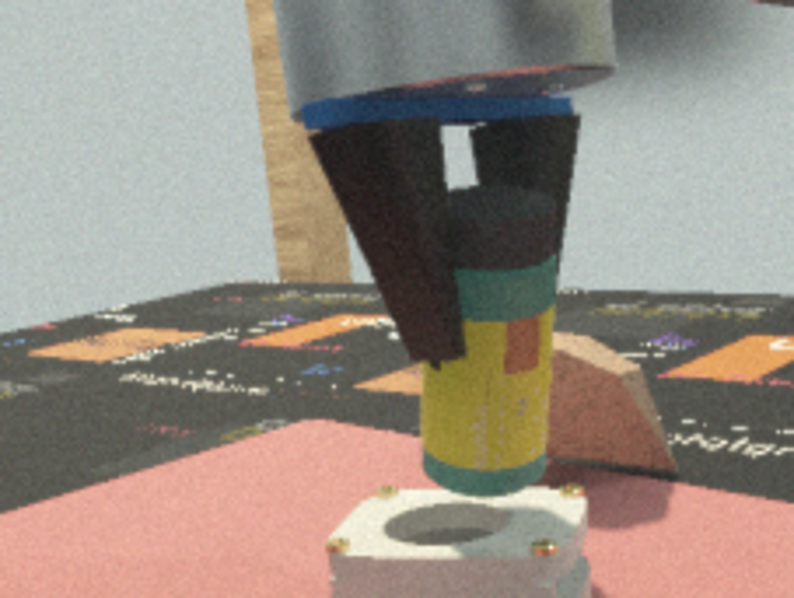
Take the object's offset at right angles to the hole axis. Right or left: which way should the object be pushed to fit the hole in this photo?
It should be pushed to the left.
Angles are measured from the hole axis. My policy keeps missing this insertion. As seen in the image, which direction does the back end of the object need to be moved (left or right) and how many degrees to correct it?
Left, 6 degrees
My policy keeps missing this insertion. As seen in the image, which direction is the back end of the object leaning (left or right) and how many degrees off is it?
Right, 6 degrees
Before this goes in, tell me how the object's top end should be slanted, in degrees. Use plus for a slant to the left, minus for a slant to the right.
+6°
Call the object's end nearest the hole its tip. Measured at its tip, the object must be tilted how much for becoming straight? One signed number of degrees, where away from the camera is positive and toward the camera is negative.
-12°
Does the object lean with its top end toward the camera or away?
toward
